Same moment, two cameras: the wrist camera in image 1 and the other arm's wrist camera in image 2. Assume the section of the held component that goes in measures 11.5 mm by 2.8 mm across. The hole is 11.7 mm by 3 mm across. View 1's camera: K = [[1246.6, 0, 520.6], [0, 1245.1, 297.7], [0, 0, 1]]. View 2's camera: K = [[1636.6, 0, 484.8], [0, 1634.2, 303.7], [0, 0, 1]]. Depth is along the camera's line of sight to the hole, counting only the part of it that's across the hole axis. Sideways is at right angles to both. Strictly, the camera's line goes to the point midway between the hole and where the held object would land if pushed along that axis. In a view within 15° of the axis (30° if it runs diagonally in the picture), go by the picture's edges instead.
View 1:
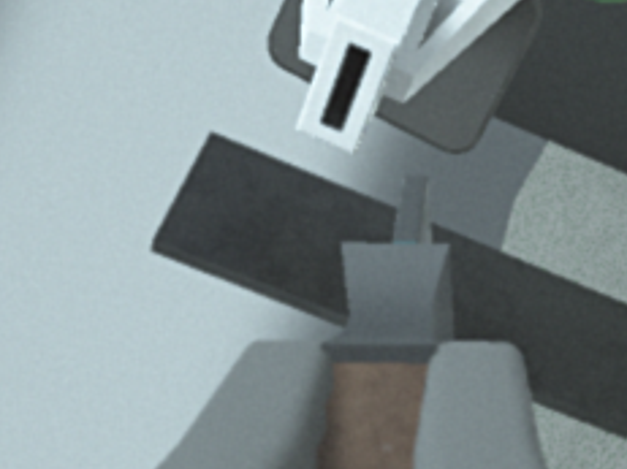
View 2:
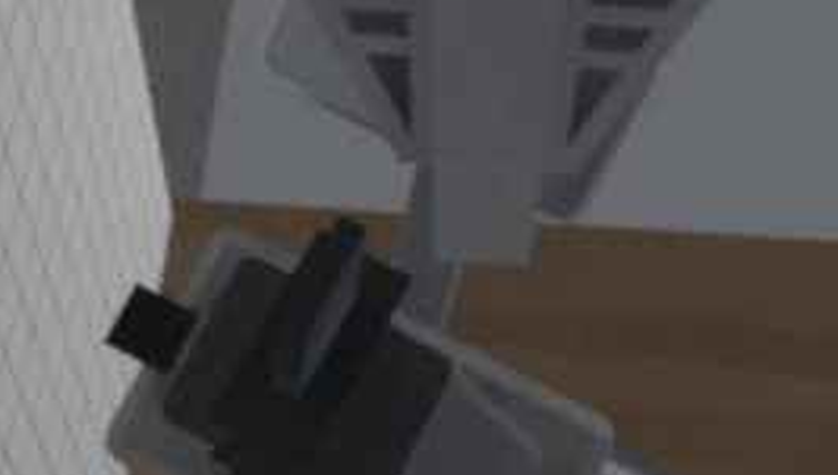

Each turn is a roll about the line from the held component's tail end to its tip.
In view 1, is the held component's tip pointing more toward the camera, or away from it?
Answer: Away

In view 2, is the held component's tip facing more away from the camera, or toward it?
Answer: Toward
